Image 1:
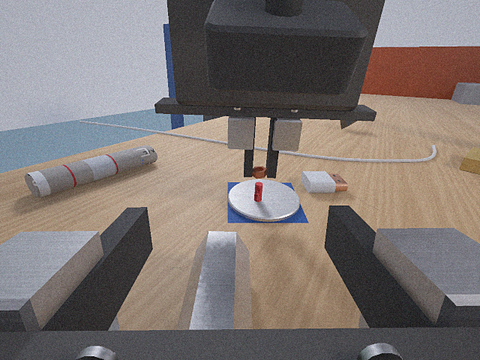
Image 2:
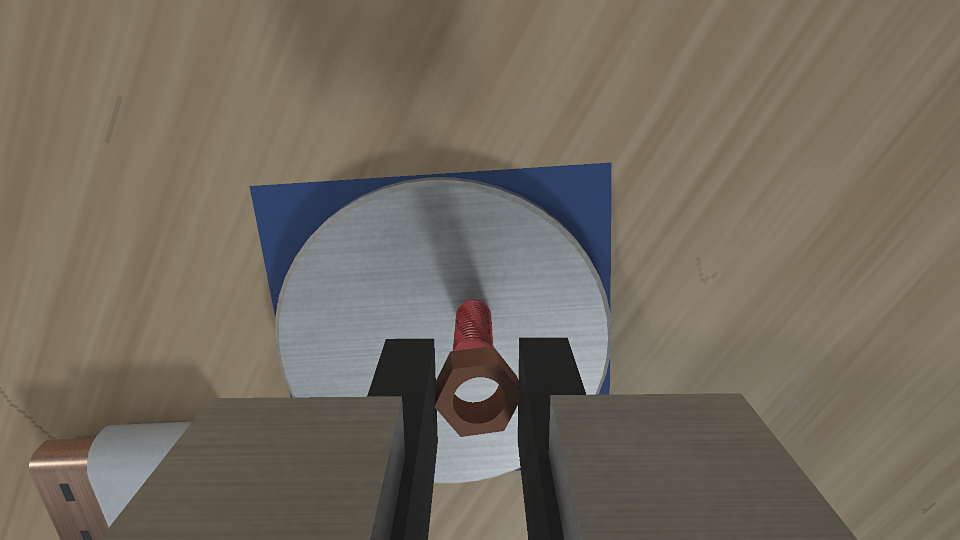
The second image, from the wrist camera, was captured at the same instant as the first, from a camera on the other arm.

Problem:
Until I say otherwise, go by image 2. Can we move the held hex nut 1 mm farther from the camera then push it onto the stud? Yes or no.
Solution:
No. Swing the held hex nut's back end 6° left, pivoting on its leading end. Then make that move, and slide it straight on.
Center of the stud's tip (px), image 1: (259, 183)
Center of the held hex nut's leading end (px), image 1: (259, 175)
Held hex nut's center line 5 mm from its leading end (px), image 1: (259, 169)
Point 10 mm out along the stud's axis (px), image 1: (260, 171)
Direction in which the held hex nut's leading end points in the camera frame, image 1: [0.07, 0.87, 0.49]
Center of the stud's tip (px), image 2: (473, 357)
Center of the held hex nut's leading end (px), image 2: (474, 380)
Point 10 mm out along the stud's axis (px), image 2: (472, 395)
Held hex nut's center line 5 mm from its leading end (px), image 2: (479, 400)
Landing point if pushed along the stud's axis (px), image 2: (475, 354)
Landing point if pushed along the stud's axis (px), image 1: (258, 184)
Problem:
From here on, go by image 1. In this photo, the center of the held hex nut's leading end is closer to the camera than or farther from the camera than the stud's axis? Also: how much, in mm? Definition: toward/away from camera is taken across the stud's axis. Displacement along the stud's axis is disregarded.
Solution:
1 mm closer
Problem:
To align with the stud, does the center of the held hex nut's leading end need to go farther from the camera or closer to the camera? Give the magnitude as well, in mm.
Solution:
1 mm farther
